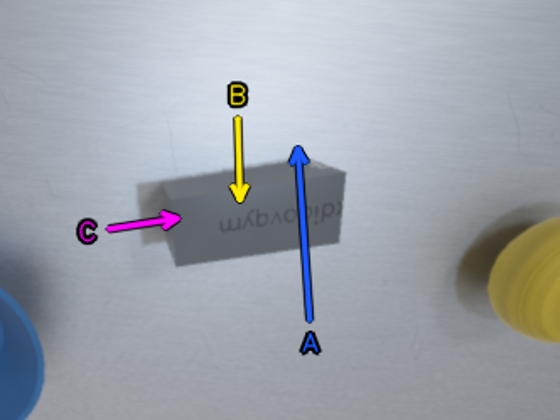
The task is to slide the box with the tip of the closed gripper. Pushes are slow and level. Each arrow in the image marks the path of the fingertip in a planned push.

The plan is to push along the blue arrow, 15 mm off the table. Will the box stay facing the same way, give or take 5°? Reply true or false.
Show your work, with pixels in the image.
The push goes from (309, 319) to (297, 148).
In the image, it goes mostly up.
The center of mass is at (244, 211). Projected to the push's height, it's at (241, 208).
The push's line passes right of the center of mass.
Pushing up, right of the center of mass, turns it counterclockwise.
Answer: false
